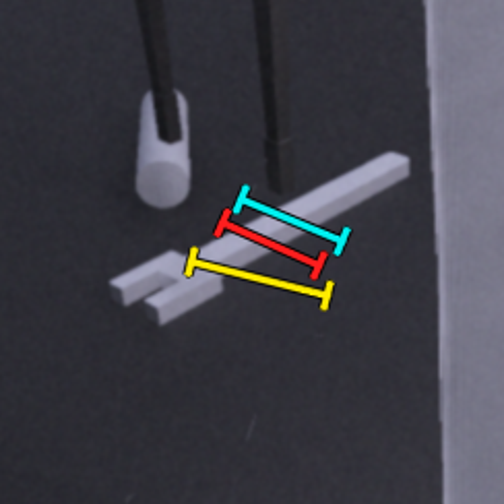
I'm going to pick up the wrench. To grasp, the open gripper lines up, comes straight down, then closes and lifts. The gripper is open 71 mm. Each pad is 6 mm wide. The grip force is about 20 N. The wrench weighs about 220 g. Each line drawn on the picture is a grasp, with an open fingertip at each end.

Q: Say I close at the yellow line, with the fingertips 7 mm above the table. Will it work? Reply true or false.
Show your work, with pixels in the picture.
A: Open fingertips: (191, 261) and (327, 295)
Way in: a finger hits the wrench at (169, 256).
Answer: false
